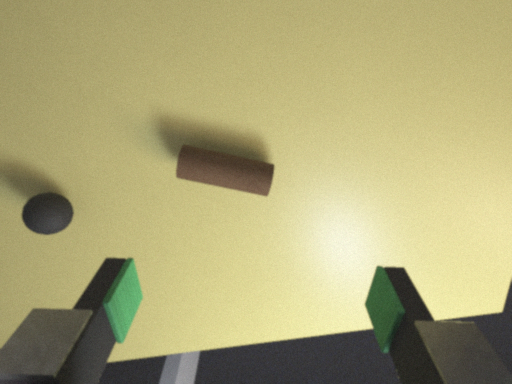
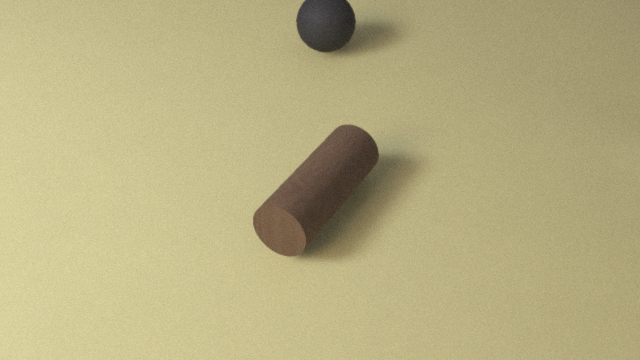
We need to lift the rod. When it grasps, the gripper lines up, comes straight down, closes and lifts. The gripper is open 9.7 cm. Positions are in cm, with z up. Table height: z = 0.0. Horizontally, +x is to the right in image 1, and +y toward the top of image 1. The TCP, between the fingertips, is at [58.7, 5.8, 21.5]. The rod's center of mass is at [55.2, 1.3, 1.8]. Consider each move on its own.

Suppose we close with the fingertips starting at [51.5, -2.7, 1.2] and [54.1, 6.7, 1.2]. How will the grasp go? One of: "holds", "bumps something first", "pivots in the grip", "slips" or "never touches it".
holds

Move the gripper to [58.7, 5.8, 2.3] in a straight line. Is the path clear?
Yes.

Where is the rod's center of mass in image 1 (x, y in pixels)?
[226, 170]

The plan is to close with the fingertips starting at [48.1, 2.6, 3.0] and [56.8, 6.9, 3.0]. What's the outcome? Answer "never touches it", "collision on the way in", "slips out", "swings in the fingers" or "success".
slips out

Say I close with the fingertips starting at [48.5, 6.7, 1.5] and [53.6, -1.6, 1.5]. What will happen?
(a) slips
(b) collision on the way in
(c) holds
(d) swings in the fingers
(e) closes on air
a

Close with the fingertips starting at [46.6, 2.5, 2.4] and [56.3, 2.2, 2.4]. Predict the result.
A finger hits the rod on the way in.

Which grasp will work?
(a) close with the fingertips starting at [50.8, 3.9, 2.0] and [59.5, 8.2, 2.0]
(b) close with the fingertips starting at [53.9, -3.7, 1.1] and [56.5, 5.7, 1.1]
(b)

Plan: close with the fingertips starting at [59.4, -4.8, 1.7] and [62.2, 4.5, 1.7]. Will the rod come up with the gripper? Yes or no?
Yes

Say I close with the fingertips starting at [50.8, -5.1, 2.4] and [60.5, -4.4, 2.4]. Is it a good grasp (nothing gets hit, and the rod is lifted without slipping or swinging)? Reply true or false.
false

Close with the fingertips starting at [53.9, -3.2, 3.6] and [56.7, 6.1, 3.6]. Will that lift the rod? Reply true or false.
false

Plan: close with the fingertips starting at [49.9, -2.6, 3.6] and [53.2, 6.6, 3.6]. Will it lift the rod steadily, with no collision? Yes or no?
No
